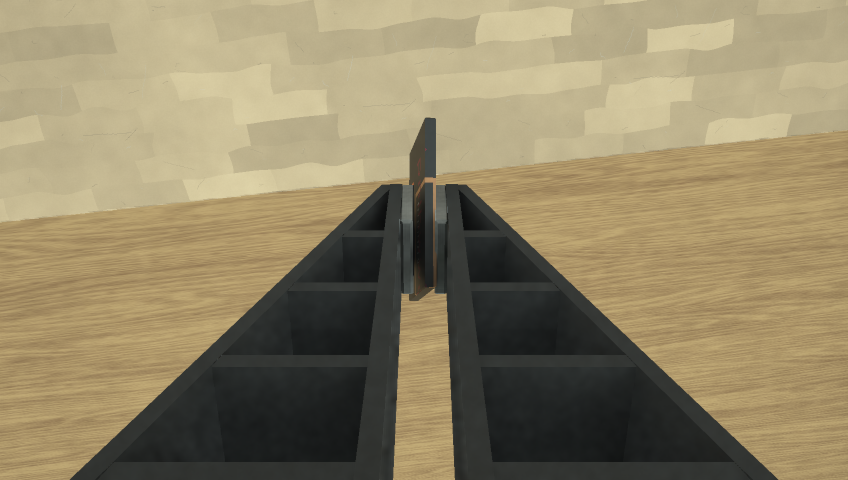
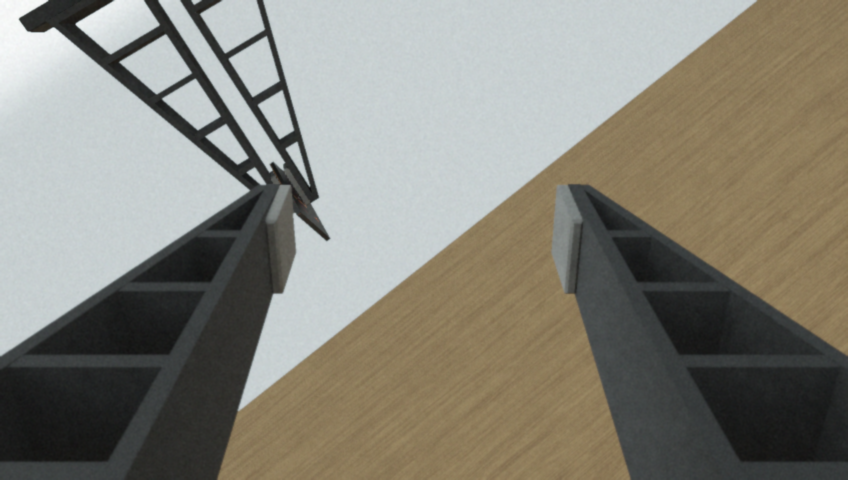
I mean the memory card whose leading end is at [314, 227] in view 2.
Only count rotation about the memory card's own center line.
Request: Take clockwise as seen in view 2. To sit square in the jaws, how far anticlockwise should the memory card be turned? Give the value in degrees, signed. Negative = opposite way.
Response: -8
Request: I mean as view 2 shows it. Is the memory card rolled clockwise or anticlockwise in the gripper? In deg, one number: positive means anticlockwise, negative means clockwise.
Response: 8
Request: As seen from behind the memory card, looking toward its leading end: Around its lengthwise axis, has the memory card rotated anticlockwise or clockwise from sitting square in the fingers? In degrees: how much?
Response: Clockwise, 8 deg
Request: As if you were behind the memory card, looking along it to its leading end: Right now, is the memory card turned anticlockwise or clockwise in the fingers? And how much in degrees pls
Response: Clockwise, 8 deg
